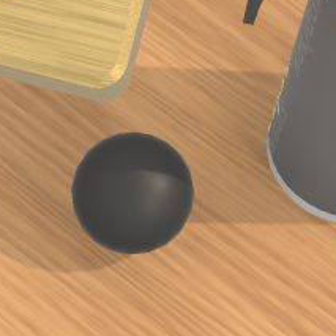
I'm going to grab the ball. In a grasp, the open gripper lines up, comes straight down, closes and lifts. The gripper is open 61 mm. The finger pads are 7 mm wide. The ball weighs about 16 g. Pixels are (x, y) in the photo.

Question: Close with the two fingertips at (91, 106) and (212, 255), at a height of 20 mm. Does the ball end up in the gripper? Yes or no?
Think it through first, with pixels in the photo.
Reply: Way in: clear.
The fingers overlap it by 17 mm from their tips.
Width at the pads: 35 mm
Once gripped, the pads press on it about 15° from head-on.
Weight: about 16 g
Center of mass: (132, 193), 7 mm horizontally from the middle of where it's gripped
The pads can hold that.
Answer: Yes
